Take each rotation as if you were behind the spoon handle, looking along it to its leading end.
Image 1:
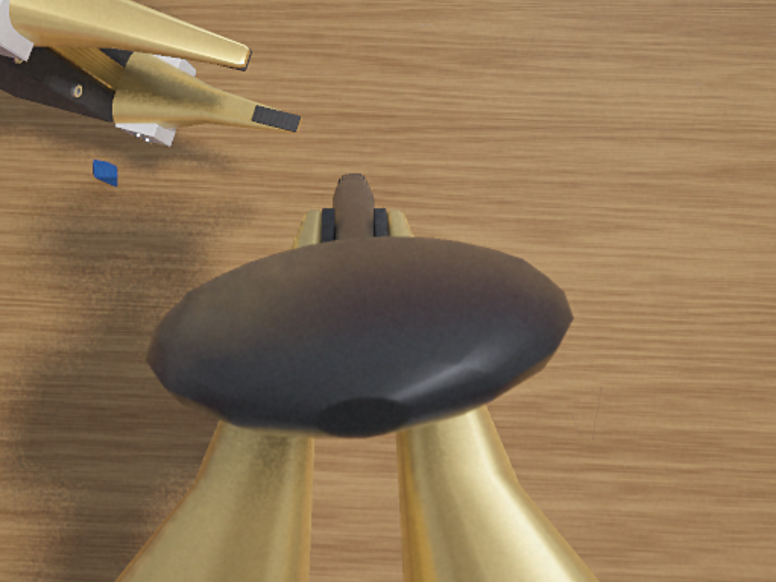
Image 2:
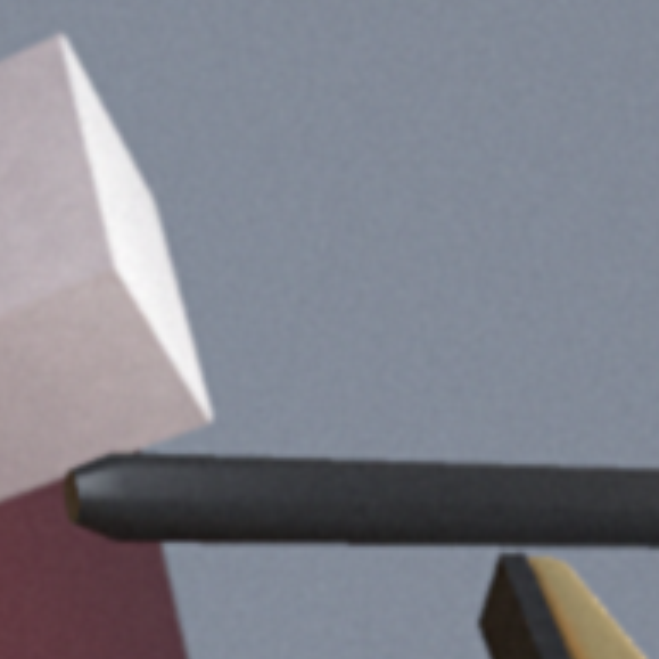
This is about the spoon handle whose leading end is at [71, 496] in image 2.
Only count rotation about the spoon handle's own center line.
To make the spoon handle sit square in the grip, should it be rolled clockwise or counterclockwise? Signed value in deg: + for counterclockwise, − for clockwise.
-6
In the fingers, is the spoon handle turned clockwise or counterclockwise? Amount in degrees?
Counterclockwise, 6°
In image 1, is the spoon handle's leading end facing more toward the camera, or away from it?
Away
